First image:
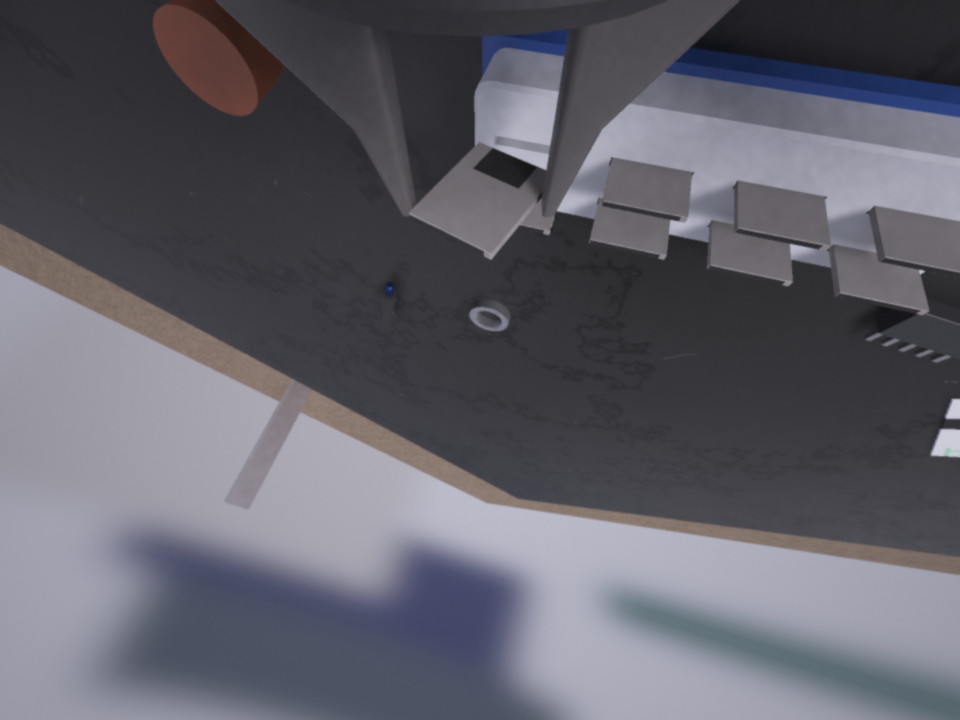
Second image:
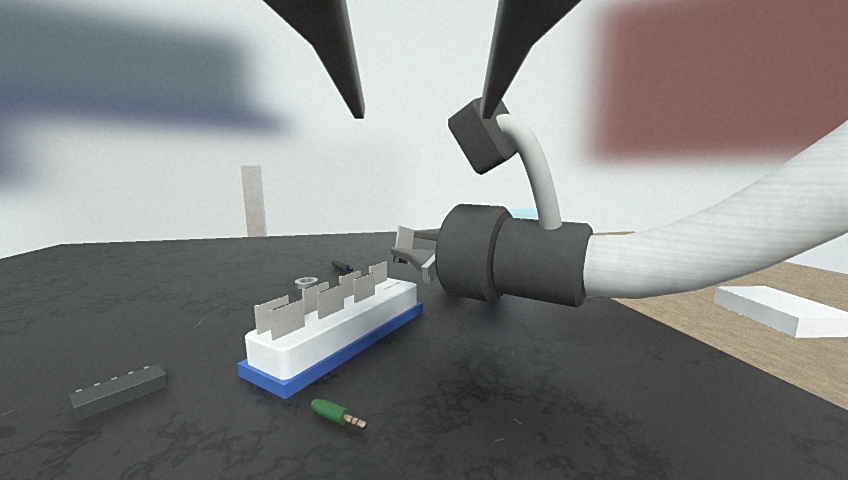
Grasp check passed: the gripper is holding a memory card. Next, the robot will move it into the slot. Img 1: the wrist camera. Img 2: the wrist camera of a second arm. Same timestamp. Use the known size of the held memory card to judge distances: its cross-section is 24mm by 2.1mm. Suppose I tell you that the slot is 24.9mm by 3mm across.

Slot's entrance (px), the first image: [532, 146]
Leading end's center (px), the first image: [517, 160]
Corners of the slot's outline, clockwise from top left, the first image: [494, 135], [571, 149], [569, 158], [494, 144]
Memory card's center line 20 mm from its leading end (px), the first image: [476, 205]
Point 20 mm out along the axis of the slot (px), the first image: [516, 188]
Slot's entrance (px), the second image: [391, 285]
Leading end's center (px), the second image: [401, 263]
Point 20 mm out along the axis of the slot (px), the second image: [391, 264]
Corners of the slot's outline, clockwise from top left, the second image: [382, 289], [398, 282], [400, 282], [384, 290]
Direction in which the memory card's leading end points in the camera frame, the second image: [-0.14, 0.99, -0.07]
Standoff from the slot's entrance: 23.2 mm
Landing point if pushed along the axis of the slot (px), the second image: [401, 288]
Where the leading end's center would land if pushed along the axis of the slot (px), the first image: [536, 110]
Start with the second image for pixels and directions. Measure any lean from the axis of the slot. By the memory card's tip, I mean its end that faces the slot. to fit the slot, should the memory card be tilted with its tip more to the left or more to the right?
right
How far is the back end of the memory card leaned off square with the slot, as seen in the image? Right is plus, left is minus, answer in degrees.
9°
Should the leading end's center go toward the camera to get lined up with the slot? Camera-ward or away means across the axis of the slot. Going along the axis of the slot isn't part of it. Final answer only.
No
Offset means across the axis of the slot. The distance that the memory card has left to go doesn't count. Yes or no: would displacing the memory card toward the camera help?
No
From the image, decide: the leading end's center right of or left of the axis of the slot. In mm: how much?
9.3 mm right
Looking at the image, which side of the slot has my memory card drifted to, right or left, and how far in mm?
Right, 9.3 mm
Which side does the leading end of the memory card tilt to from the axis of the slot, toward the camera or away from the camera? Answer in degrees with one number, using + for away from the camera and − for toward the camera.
-14
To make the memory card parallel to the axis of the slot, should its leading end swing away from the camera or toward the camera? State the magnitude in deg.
14° away
